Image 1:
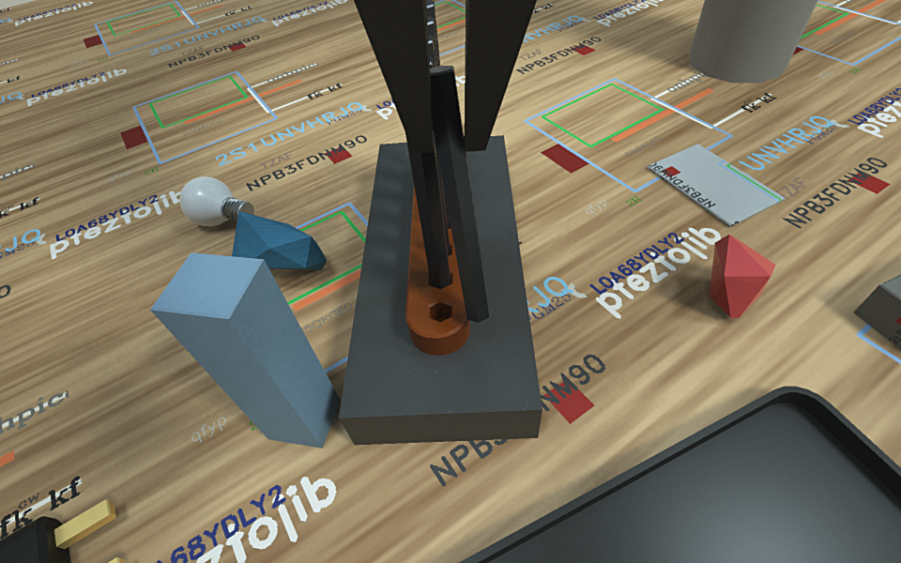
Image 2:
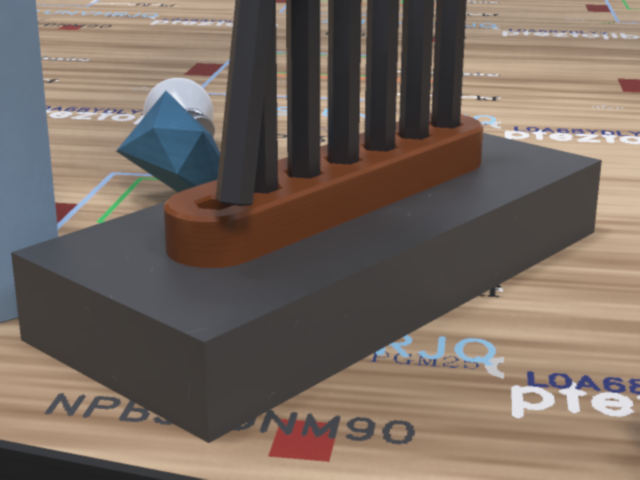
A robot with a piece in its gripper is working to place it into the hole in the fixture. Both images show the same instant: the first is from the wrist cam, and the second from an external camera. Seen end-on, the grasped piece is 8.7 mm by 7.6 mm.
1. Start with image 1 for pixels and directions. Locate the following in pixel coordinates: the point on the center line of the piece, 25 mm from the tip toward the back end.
(468, 255)

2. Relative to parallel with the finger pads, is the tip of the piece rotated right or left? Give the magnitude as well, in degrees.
8° right

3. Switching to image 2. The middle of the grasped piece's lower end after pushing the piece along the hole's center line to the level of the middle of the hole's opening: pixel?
(234, 224)

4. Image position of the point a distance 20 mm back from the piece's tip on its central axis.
(242, 114)

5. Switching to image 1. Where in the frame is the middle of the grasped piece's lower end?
(478, 315)

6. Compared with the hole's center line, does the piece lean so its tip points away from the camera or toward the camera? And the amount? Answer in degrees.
15° toward

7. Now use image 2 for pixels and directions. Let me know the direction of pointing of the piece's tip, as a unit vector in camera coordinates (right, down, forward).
[-0.11, 0.98, 0.14]

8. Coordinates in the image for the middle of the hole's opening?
(215, 202)

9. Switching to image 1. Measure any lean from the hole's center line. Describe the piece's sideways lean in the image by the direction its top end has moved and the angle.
Left, 4°

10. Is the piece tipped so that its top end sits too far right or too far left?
left

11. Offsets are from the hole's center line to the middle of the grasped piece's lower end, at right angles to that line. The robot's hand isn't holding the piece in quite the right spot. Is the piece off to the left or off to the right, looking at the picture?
It's off to the right.

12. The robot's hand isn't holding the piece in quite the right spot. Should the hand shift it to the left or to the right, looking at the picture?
It should shift it to the left.

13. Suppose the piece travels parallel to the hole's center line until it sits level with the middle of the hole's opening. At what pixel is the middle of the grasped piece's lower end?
(478, 324)

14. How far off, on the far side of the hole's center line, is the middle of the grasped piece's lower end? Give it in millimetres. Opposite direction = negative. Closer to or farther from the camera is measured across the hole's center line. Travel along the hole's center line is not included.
-8

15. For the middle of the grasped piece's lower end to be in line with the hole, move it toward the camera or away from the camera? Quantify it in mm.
8 mm away

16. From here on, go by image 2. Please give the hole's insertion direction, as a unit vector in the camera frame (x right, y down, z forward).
[0.00, 0.93, 0.38]

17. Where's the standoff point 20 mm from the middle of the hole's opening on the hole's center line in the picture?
(212, 121)

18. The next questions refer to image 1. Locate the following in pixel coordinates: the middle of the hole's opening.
(440, 310)

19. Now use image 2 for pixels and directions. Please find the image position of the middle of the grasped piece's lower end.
(233, 203)

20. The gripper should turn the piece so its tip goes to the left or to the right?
So the tip goes to the right.
